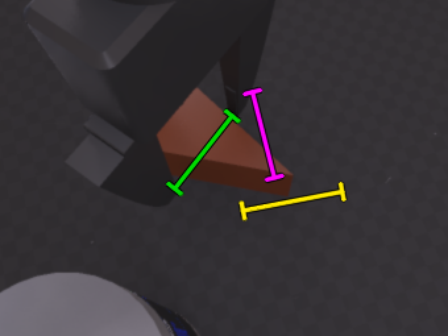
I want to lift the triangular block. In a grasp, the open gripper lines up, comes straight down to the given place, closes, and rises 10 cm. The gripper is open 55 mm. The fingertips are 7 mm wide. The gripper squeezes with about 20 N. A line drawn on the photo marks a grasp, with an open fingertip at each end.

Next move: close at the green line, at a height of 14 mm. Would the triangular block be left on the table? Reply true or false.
false
